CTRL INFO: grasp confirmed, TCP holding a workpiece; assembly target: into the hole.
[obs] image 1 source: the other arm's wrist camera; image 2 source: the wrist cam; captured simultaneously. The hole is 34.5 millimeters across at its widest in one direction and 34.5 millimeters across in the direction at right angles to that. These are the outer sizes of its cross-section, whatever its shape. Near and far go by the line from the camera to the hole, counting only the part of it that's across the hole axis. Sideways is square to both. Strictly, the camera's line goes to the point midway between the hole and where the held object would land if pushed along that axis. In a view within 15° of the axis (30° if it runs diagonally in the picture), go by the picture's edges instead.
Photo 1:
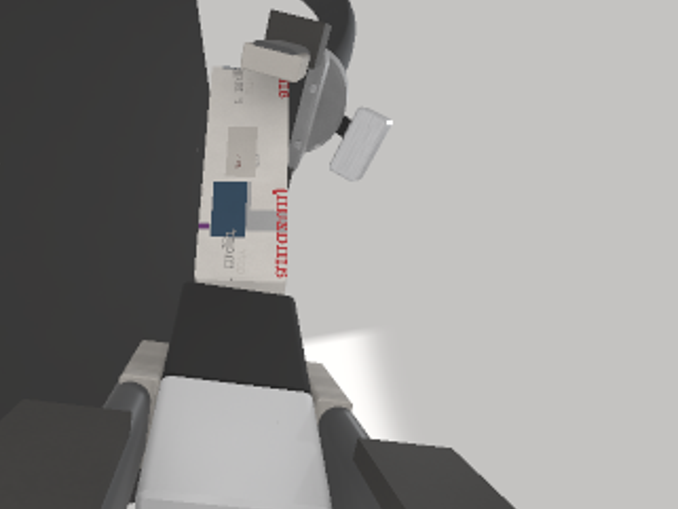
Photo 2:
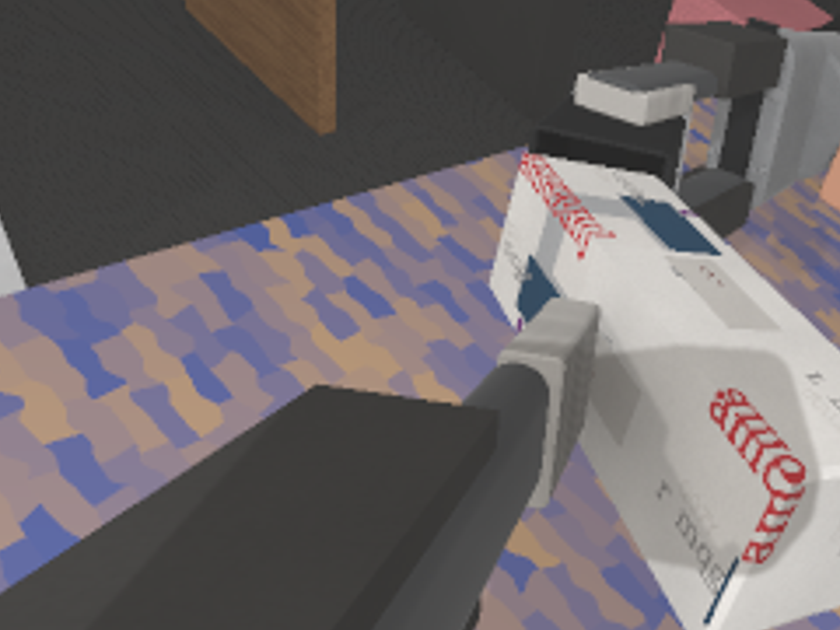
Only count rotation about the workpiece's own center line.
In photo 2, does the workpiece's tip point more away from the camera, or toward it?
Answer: Away
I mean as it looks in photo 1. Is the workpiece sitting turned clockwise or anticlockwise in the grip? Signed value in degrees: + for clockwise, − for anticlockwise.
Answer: -13
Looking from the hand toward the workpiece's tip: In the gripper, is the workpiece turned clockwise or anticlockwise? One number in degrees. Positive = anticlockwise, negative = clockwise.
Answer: -13
